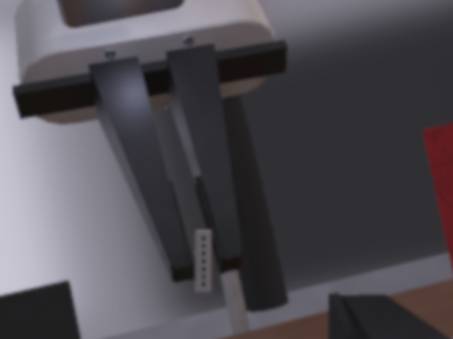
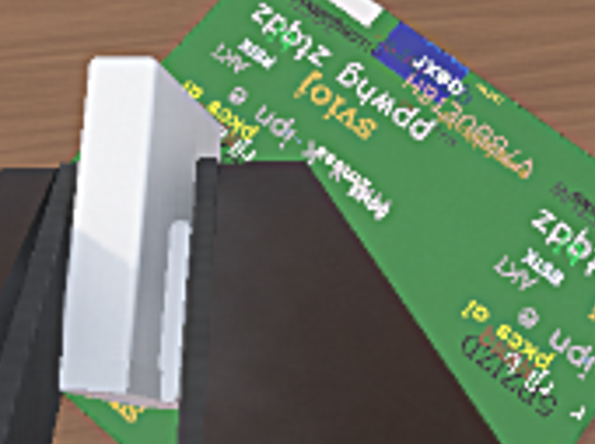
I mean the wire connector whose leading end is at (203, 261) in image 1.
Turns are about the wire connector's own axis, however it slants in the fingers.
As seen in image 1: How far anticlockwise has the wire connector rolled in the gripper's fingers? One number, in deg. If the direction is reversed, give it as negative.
-11.8
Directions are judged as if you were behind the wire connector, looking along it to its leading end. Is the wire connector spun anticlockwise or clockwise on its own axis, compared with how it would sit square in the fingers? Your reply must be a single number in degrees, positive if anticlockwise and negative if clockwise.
11.8
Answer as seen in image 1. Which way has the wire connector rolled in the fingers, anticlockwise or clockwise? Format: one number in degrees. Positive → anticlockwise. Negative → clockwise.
-11.8
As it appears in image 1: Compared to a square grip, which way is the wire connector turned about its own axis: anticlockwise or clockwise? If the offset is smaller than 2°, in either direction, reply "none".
Clockwise
